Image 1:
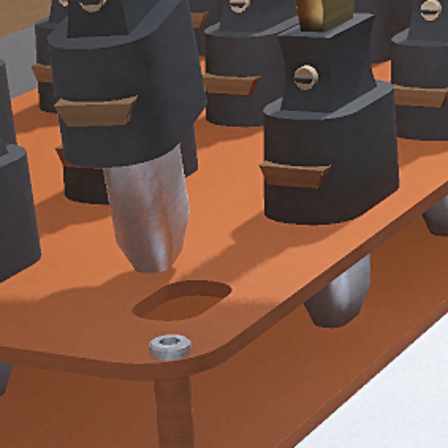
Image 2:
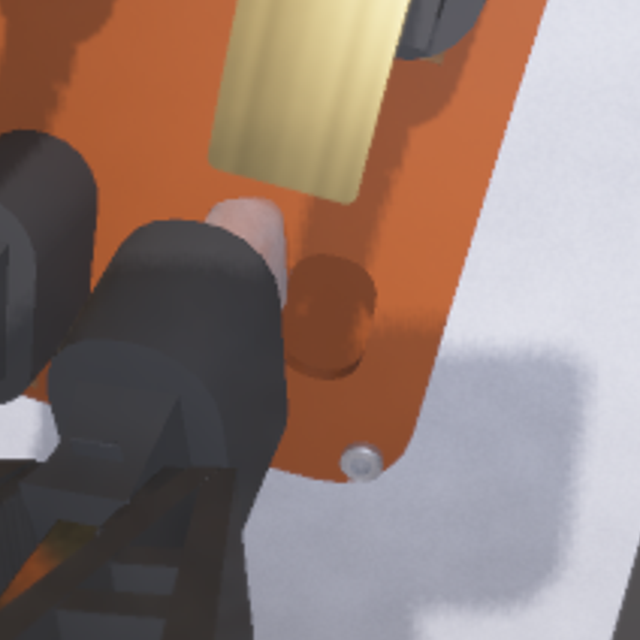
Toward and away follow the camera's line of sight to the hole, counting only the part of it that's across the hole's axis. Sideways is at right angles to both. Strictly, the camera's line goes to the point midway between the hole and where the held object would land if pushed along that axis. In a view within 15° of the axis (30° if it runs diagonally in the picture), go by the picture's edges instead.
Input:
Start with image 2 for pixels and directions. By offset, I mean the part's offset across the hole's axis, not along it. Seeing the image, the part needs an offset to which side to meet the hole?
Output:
The right

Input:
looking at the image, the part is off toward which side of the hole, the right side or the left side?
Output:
the left side

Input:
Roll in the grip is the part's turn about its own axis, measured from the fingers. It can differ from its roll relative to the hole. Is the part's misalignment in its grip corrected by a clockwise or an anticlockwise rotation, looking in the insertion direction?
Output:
Anticlockwise

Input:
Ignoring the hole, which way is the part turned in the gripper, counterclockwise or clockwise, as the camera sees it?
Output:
It's turned clockwise in the gripper.

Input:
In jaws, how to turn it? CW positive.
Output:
-6°

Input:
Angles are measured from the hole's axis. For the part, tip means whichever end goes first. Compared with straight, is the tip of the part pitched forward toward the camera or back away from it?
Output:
The tip is pitched forward toward the camera.

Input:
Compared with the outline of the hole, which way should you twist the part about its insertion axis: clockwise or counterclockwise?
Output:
Twist it clockwise.

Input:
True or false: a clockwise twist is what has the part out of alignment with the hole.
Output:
False

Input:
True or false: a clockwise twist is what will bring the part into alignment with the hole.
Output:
True

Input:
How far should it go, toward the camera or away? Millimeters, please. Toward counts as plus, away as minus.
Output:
-8 mm
